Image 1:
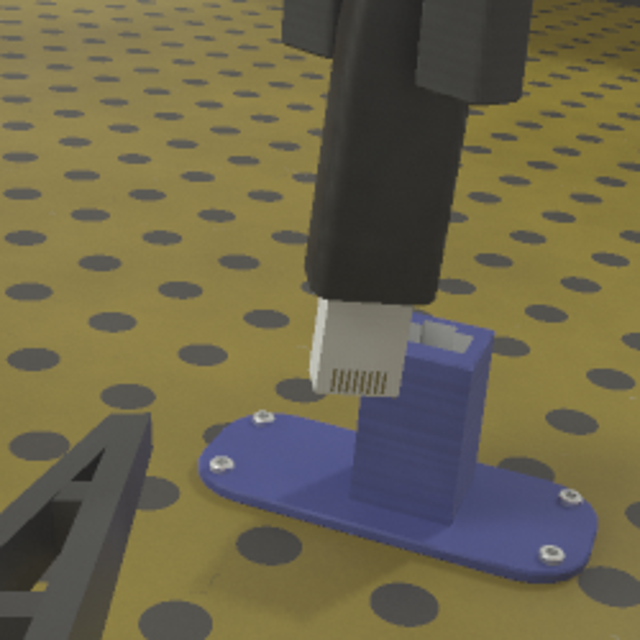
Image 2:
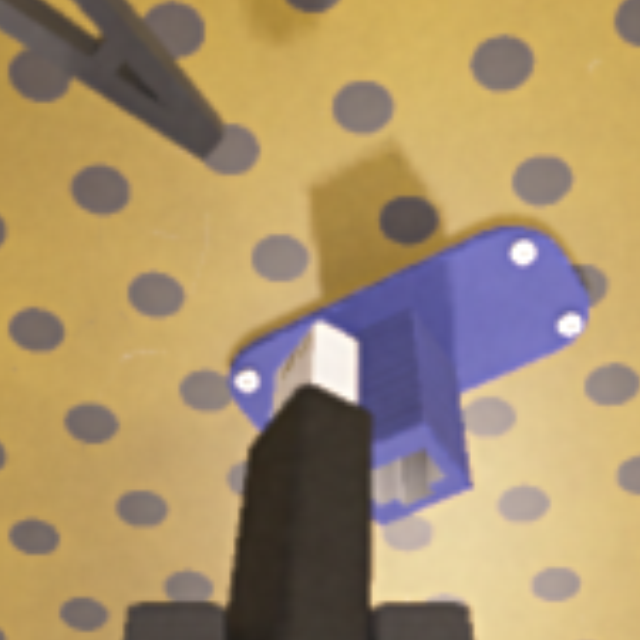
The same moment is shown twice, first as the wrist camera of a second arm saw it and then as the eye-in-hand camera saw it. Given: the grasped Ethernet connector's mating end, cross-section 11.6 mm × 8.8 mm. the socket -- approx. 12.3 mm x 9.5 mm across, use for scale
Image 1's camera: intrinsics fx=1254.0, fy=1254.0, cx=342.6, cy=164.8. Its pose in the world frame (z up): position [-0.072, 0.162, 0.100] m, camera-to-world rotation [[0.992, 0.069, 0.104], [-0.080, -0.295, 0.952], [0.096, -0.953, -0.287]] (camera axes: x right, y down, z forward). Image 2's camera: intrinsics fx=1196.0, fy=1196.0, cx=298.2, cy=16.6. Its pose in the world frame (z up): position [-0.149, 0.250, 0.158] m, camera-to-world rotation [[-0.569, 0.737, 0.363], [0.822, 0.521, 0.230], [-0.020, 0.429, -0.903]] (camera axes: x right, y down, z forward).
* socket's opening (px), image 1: (432, 336)
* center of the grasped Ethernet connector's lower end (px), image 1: (352, 384)
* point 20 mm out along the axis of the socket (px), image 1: (447, 220)
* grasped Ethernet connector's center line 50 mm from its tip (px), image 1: (408, 33)
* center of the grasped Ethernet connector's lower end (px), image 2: (315, 355)
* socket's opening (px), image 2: (401, 477)
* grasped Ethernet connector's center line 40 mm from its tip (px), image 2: (298, 593)
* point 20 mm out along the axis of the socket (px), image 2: (409, 584)
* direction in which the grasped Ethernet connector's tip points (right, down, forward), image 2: [0.06, -0.44, 0.89]
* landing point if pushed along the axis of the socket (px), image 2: (316, 333)
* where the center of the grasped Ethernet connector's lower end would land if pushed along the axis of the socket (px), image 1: (349, 415)
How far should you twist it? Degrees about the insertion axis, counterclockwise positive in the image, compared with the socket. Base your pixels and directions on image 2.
-28
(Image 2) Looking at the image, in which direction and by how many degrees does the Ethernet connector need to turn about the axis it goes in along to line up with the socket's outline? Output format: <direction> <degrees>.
clockwise 28
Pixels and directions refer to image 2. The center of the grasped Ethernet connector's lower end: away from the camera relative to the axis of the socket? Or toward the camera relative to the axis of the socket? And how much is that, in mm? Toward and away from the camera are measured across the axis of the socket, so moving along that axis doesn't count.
toward, 29.7 mm
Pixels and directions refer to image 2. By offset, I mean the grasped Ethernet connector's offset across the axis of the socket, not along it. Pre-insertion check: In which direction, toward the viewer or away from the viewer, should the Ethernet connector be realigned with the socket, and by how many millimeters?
Away from the viewer, 29.7 mm
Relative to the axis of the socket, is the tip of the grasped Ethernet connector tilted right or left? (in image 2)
right
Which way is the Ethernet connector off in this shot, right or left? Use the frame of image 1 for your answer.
It's off to the left.
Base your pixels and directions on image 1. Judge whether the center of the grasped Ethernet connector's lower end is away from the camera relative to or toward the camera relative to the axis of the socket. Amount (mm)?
toward, 30.2 mm
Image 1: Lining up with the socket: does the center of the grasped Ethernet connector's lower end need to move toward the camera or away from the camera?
away
